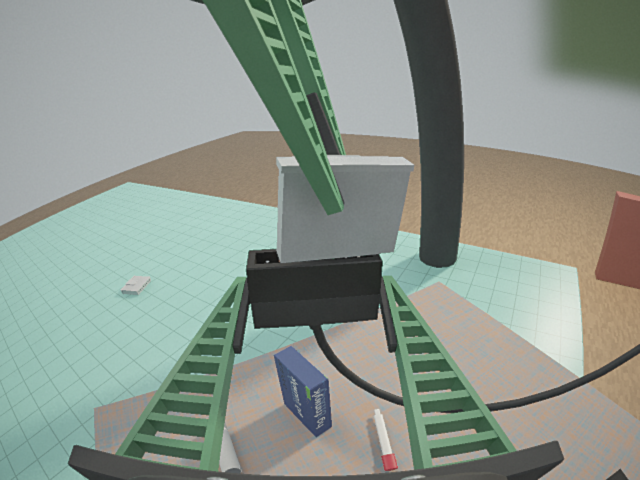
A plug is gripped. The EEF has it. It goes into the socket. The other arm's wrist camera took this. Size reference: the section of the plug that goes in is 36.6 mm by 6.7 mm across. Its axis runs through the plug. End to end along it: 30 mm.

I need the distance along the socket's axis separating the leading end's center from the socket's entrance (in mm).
2.1

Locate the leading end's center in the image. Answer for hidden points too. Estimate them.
x=336, y=252

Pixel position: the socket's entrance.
x=313, y=254

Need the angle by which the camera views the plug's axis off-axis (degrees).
58

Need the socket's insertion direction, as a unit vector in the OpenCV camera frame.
[0.02, 0.89, 0.45]

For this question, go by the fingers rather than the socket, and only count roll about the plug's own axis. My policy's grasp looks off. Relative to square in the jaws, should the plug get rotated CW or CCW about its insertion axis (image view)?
CW

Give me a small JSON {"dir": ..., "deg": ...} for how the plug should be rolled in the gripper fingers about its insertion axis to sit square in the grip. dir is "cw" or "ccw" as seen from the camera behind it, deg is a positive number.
{"dir": "cw", "deg": 29}

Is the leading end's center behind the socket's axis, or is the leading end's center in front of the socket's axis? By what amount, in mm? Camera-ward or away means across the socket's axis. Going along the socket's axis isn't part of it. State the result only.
2.3 mm in front

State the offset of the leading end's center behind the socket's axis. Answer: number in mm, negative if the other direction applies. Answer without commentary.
-2.3

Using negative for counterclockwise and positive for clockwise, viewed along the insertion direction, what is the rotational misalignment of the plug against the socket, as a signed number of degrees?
-10°

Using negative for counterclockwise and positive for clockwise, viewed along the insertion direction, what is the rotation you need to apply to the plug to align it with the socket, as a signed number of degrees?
+10°

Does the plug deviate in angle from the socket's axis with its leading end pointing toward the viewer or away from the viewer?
Away

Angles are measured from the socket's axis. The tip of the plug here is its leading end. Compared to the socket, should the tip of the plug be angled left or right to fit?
Right.

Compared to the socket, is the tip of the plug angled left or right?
Left.

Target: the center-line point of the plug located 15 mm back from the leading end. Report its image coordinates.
x=342, y=208

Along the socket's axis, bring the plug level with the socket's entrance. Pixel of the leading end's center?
x=336, y=258

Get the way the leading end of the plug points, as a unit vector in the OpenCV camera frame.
[-0.08, 0.86, 0.51]

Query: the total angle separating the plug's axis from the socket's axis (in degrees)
7

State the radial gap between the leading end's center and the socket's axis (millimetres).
7.7
